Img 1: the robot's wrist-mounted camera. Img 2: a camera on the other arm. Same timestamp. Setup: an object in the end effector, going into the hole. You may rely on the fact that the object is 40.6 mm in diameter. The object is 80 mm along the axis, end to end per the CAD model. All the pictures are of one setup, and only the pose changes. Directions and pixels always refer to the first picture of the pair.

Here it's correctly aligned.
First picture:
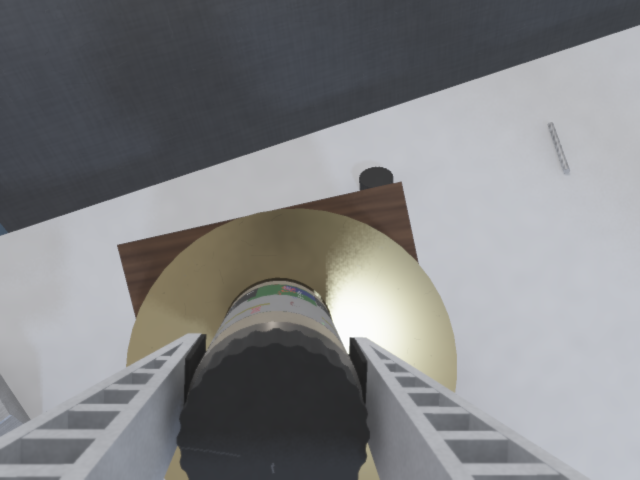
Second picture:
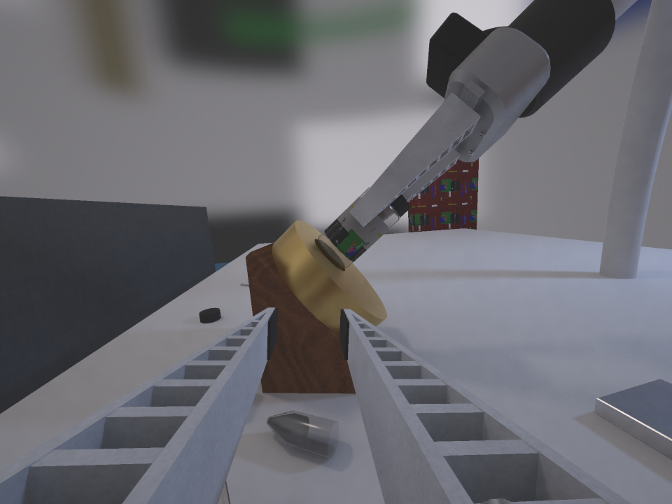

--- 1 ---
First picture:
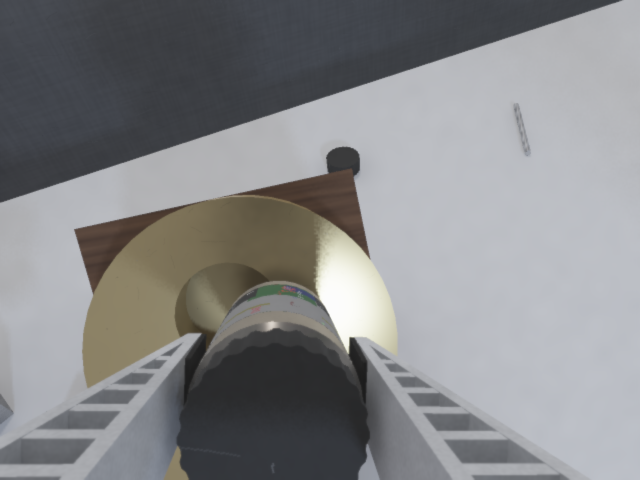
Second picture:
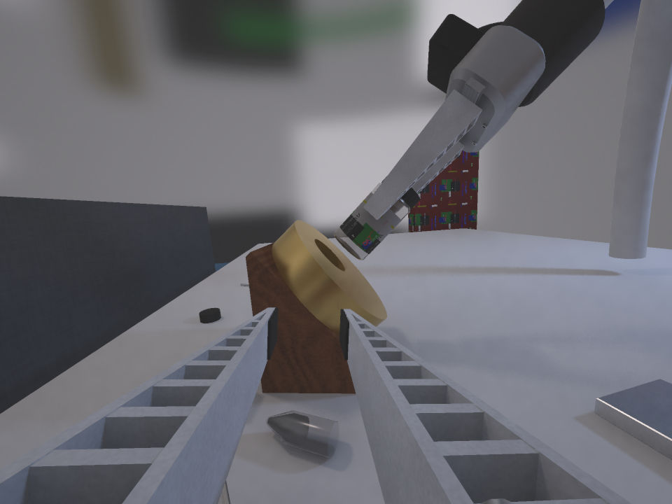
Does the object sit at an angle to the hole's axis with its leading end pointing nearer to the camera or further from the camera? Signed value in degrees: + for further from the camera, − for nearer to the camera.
3.2
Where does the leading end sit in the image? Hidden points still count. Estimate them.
(278, 334)
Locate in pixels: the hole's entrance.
(228, 314)
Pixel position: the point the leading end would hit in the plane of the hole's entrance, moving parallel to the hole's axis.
(277, 322)

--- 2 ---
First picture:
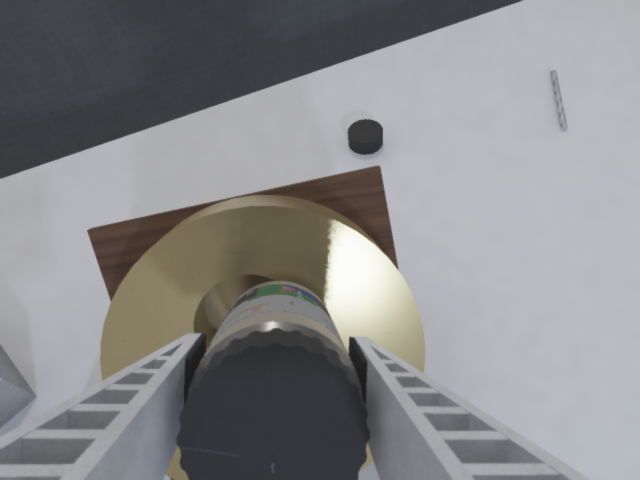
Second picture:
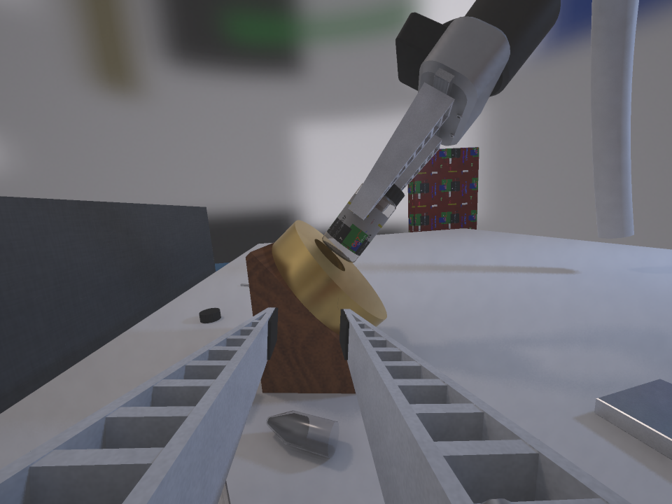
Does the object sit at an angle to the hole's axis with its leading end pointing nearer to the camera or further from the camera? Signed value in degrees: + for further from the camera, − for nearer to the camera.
9.6
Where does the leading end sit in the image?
(278, 334)
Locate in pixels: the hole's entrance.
(249, 327)
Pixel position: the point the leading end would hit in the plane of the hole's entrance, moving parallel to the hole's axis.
(278, 328)

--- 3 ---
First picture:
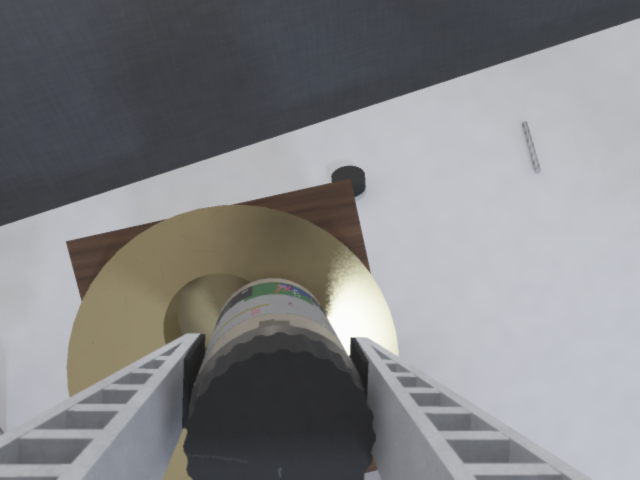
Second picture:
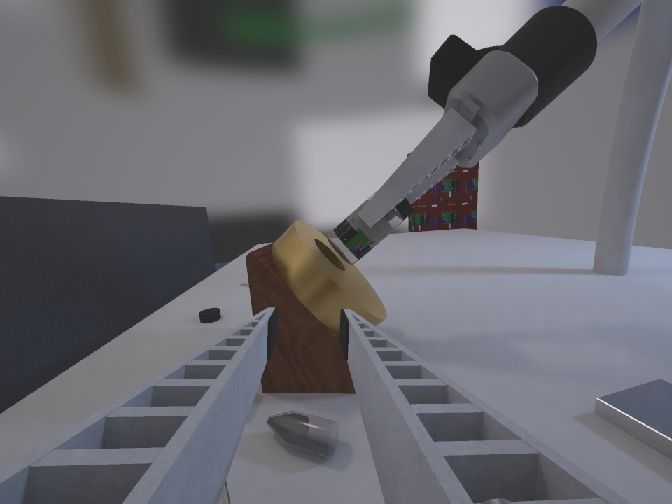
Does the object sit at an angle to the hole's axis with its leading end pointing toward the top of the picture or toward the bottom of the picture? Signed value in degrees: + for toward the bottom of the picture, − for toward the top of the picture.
-1.7
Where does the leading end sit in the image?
(272, 331)
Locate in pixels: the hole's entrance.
(219, 328)
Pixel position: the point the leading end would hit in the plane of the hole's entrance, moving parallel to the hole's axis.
(272, 327)
